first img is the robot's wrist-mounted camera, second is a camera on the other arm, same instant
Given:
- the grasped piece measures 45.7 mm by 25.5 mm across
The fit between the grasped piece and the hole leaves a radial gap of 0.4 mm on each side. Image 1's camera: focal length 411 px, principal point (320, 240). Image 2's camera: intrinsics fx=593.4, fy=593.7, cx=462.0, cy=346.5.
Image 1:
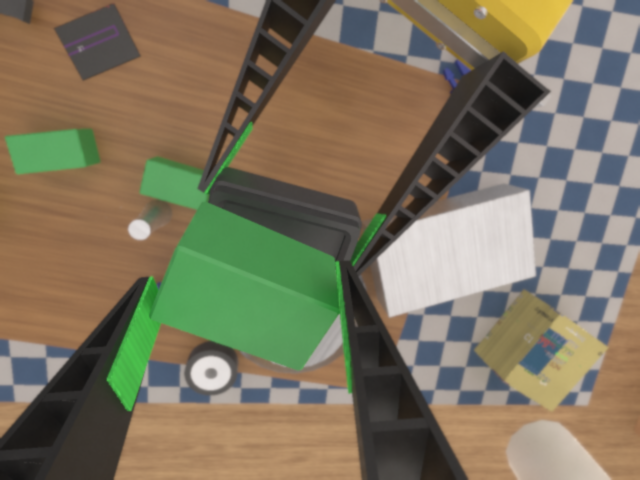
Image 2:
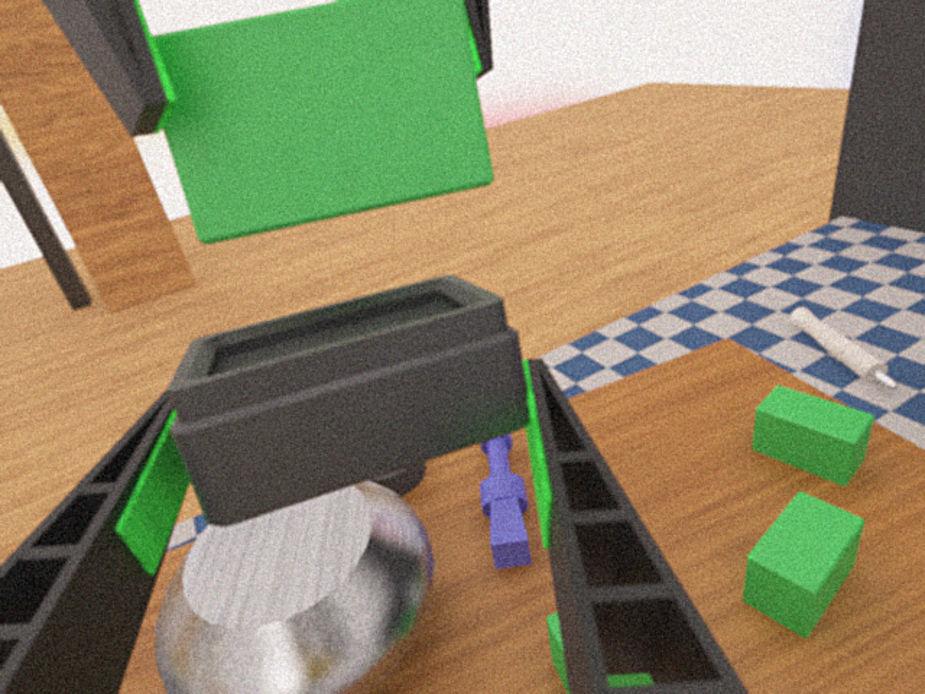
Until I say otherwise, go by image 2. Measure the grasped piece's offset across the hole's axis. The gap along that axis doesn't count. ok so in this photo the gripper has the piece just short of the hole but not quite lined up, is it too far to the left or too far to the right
too far to the right
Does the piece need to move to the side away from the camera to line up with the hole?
Yes
